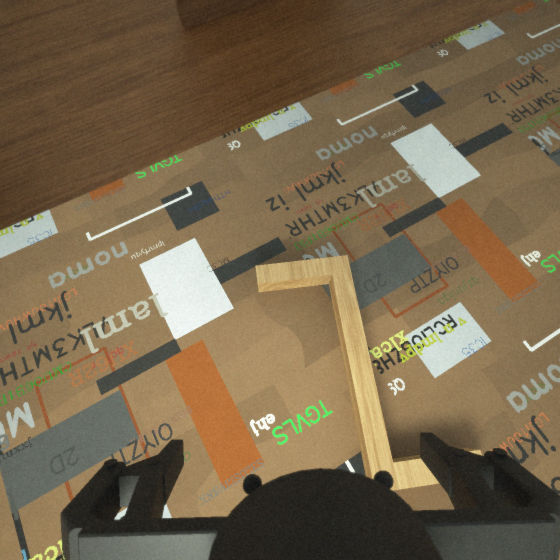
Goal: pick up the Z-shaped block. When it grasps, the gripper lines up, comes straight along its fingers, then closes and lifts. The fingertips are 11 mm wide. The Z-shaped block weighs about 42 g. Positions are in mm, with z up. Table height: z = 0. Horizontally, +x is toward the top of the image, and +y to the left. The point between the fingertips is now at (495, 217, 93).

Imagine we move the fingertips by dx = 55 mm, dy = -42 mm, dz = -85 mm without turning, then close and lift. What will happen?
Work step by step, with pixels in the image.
Open fingertips: (282, 356) and (424, 353)
Their height above the table: 8 mm
Way in: clear.
The fingers overlap it by 14 mm from their tips.
Width at the pads: 15 mm
Once gripped, the pads press on it head-on.
Weight: about 42 g
Center of mass: (356, 361)
The pads can hold that.
Answer: It's held firmly, and lifts cleanly.
